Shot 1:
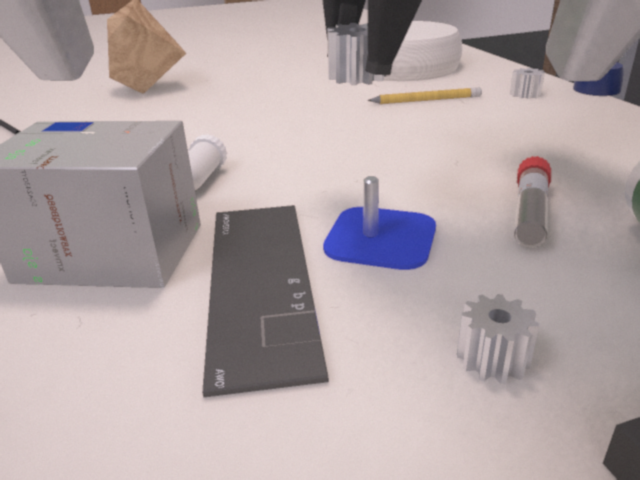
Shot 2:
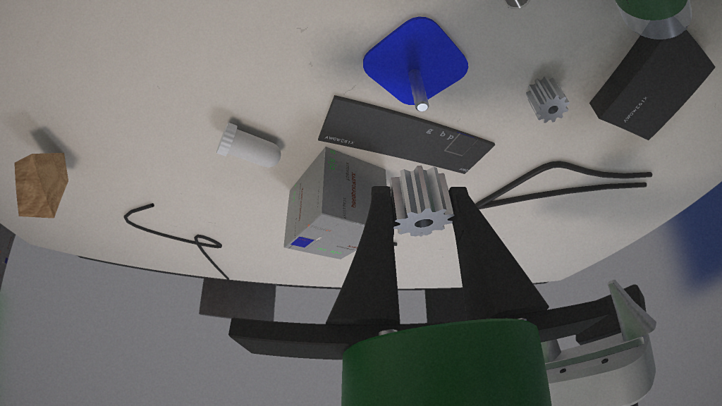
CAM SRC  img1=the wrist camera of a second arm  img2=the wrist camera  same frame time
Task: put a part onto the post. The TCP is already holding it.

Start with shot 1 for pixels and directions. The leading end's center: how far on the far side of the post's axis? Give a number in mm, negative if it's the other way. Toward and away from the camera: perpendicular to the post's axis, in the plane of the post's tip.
+5.9
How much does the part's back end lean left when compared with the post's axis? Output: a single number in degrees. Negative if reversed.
-1
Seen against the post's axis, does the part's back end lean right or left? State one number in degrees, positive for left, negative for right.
-1
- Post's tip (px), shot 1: [371, 178]
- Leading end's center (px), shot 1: [356, 76]
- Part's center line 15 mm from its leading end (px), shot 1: [357, 38]
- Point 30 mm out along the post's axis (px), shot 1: [371, 111]
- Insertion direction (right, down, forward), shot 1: [0.04, 0.86, 0.52]
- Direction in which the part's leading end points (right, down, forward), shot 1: [0.02, 0.83, 0.55]
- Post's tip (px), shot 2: [422, 107]
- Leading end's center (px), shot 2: [416, 183]
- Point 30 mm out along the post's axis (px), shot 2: [432, 154]
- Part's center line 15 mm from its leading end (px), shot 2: [422, 215]
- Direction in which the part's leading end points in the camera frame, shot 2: [-0.05, -0.87, 0.49]
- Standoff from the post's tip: 43.0 mm
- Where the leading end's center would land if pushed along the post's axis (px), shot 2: [405, 110]
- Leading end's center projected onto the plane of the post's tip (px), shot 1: [357, 172]
